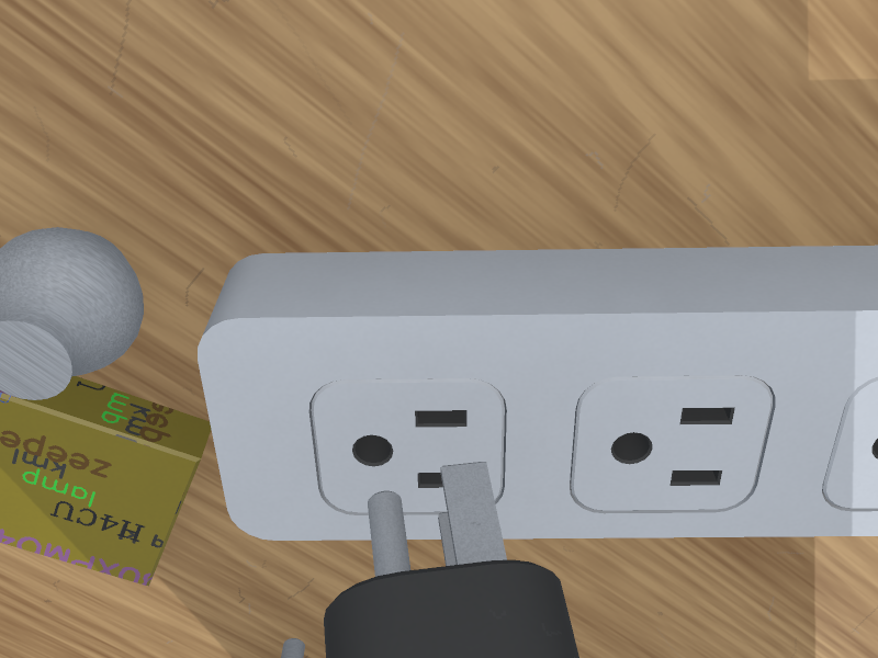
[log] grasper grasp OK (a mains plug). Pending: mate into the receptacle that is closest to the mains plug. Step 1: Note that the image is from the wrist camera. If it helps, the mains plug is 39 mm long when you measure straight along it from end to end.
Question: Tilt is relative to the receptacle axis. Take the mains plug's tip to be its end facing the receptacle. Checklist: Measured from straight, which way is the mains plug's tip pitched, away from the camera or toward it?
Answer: The tip is pitched 16° toward the camera.
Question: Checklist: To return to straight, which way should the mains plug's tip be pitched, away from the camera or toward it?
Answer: The tip should be pitched 16° away from the camera.
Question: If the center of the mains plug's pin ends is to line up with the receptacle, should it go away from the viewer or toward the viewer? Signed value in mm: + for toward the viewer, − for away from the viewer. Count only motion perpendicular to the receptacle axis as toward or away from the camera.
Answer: -5.1
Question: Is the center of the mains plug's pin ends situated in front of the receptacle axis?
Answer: yes
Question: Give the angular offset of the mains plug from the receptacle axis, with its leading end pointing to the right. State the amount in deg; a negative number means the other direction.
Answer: -9
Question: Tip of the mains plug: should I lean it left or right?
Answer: Right.
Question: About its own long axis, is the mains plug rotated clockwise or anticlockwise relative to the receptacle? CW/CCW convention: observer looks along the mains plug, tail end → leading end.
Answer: clockwise
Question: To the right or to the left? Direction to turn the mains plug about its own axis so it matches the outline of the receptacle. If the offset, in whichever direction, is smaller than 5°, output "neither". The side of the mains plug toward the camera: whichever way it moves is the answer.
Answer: neither
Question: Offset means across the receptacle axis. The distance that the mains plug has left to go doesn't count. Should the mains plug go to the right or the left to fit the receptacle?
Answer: It should go to the left.
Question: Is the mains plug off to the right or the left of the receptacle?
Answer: It's off to the right.
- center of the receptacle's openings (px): (409, 450)
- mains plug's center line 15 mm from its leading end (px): (440, 592)
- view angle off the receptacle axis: 40°
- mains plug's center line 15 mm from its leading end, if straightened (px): (422, 574)
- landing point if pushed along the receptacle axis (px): (427, 426)
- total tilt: 18°
